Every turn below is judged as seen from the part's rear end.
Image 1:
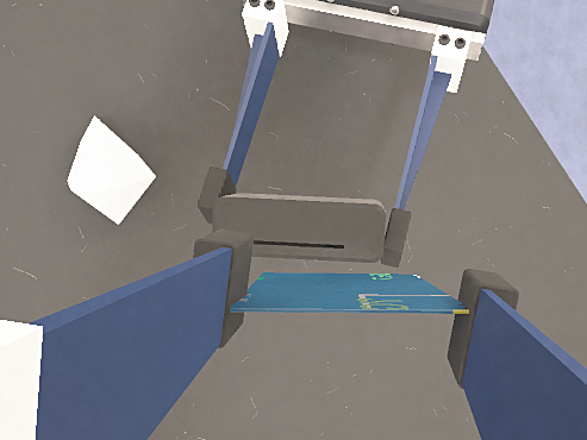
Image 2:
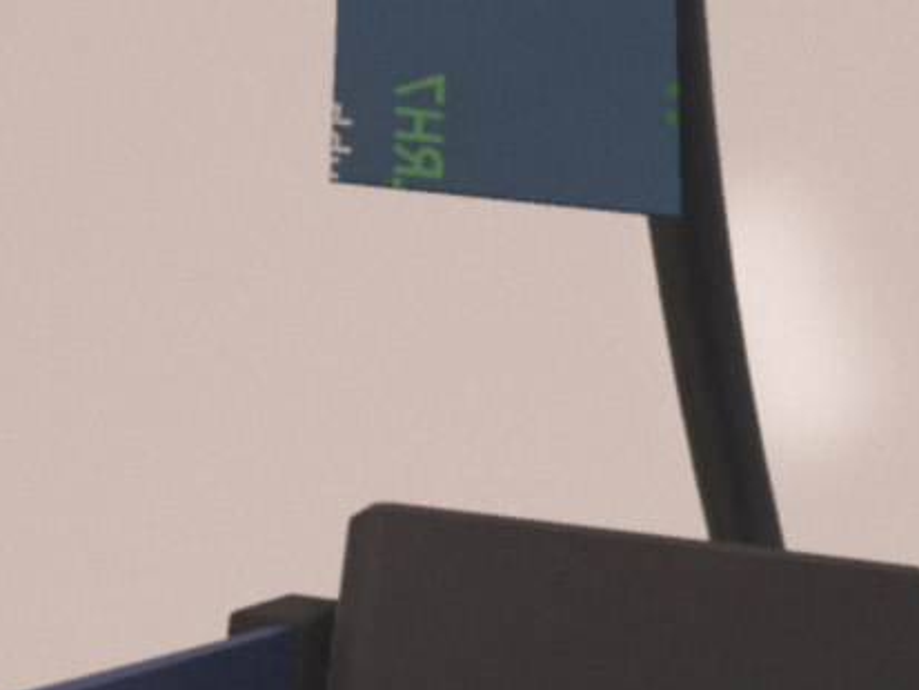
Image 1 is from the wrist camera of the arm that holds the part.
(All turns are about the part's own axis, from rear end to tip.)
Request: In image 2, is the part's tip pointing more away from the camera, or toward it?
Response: Toward
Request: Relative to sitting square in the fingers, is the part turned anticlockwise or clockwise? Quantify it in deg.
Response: Anticlockwise, 8°
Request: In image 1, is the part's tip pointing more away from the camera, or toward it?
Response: Away
